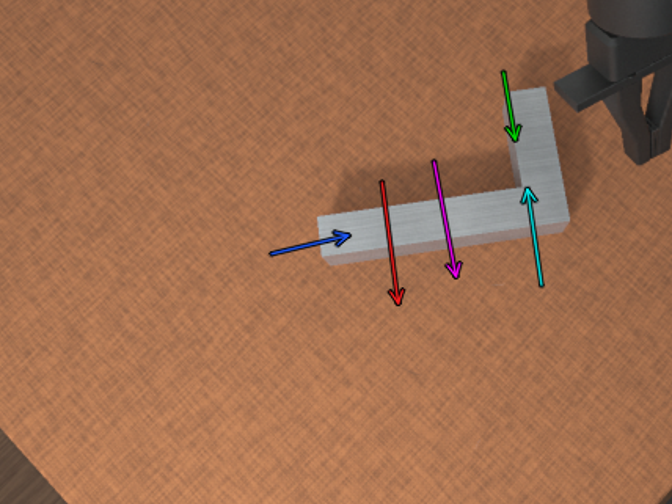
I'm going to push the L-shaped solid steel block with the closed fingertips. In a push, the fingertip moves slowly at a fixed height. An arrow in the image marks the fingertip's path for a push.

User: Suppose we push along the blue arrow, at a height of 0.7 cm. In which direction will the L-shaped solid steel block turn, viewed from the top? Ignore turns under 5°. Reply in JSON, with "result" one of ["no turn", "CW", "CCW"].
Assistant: {"result": "no turn"}

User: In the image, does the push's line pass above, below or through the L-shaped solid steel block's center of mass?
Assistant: Through it
